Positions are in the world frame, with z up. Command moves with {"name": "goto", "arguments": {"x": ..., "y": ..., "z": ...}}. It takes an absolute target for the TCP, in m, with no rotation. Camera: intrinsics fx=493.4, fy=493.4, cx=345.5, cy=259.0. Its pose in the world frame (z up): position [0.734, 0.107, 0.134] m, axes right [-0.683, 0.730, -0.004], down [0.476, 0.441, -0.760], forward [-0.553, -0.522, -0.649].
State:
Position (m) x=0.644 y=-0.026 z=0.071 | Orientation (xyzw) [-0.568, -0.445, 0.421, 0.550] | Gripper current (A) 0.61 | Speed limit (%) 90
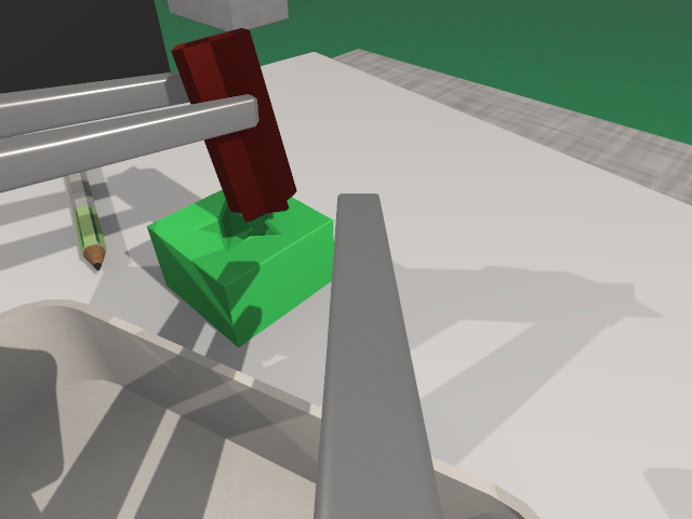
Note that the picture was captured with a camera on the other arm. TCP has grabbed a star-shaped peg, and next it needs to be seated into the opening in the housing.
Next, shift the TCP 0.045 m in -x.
{"name": "goto", "arguments": {"x": 0.599, "y": -0.026, "z": 0.071}}
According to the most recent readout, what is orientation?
[-0.568, -0.445, 0.421, 0.550]
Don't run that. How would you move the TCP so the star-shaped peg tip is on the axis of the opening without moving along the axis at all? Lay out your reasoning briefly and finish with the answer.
Now at x=0.644 y=-0.026 z=0.071
Move by x=0.009 y=-0.004 z=0.000
x: 0.644 + 0.009 = 0.653
y: -0.026 - 0.004 = -0.030
z: 0.071 + 0.000 = 0.071
Answer: {"name": "goto", "arguments": {"x": 0.653, "y": -0.030, "z": 0.071}}
